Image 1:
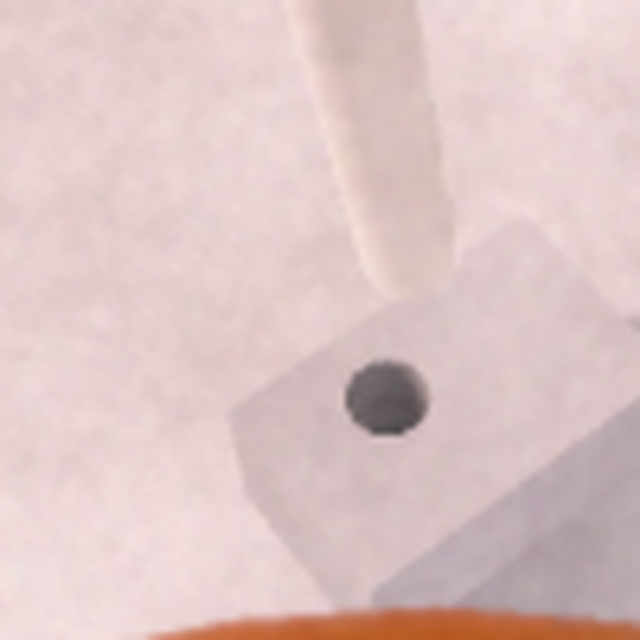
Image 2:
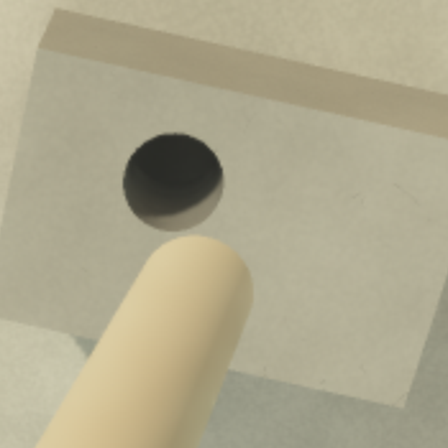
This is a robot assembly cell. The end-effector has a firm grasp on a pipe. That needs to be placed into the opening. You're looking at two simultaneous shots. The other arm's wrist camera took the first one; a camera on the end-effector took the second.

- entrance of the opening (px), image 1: [388, 397]
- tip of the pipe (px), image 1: [410, 257]
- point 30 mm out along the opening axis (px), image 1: [384, 291]
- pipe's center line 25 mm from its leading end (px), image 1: [388, 161]
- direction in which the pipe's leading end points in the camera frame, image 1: [0.07, 0.34, 0.94]
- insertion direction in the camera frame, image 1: [-0.02, 0.45, 0.89]
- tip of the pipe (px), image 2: [195, 291]
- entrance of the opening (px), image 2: [173, 182]
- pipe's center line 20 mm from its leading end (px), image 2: [163, 358]
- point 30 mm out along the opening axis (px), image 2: [170, 253]
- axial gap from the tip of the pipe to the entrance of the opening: 36.9 mm
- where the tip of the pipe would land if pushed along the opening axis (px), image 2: [195, 199]
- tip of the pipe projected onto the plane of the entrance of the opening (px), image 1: [411, 392]
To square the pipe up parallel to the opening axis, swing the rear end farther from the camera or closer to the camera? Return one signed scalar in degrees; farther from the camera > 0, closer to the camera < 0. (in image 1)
6.8
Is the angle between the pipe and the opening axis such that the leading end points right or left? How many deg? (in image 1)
5.4° right
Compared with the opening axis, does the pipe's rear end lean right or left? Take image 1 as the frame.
left
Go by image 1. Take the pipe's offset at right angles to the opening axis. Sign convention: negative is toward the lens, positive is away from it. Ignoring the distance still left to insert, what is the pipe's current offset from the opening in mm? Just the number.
0.7
